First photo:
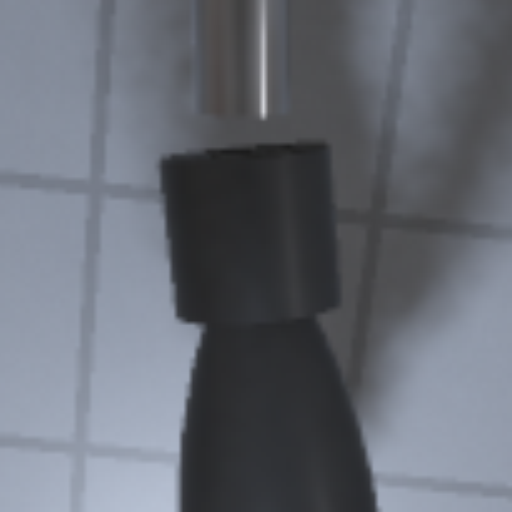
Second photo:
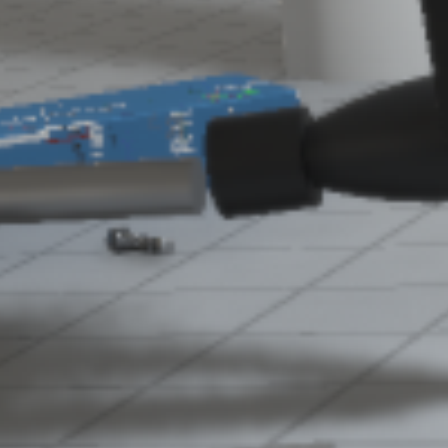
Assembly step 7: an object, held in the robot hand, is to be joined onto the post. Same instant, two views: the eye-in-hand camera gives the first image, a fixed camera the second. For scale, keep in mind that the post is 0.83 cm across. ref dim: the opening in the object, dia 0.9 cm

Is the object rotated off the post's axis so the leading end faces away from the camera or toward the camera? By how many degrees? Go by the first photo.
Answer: away, 4 degrees
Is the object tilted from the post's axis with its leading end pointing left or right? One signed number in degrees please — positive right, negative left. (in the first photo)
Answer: -4
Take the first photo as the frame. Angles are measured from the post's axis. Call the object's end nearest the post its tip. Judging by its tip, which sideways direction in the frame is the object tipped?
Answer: Left
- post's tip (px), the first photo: [242, 111]
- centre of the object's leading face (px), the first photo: [244, 150]
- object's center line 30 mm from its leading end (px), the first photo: [274, 480]
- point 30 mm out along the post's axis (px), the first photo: [247, 435]
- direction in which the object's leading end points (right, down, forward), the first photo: [-0.08, -0.96, -0.26]
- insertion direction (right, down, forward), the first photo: [0.00, -0.94, -0.33]
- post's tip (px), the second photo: [198, 185]
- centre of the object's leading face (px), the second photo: [217, 168]
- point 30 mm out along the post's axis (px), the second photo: [401, 175]
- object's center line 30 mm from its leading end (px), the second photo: [422, 140]
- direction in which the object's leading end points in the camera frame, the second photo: [-0.98, 0.13, 0.12]
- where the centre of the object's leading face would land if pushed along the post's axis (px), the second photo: [197, 170]
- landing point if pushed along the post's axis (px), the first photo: [243, 114]
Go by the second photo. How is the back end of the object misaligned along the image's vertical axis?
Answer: Tilted up
